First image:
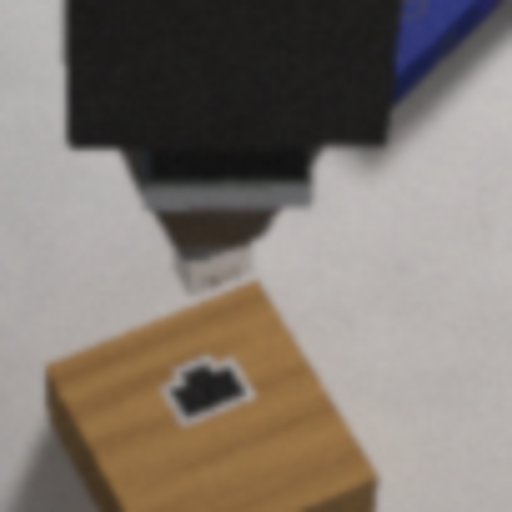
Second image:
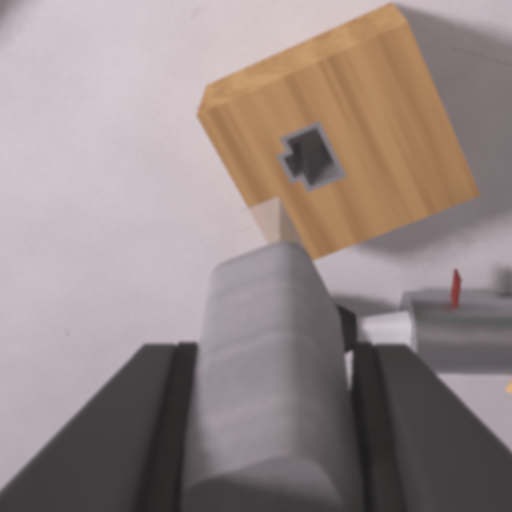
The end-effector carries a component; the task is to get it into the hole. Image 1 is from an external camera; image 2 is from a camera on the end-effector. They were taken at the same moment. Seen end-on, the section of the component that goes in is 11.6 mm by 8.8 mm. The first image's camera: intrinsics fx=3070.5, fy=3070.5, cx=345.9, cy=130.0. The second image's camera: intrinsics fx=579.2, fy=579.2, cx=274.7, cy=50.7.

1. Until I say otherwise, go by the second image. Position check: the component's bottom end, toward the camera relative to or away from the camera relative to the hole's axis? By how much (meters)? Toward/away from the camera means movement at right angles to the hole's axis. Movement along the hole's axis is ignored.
0.0009 m toward
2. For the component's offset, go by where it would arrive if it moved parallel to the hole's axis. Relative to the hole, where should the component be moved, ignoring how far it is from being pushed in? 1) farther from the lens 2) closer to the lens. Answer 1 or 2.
1
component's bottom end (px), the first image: [212, 271]
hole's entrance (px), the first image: [208, 392]
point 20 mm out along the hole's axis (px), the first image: [210, 327]
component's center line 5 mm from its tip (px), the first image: [212, 254]
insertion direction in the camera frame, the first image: [-0.05, 0.61, 0.79]
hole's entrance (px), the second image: [313, 157]
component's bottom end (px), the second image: [275, 230]
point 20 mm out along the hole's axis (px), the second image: [319, 213]
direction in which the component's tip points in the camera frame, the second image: [0.00, -0.32, 0.95]
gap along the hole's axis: 0.0257 m
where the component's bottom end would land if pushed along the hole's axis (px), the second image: [276, 155]
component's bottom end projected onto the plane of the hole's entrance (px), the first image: [210, 355]
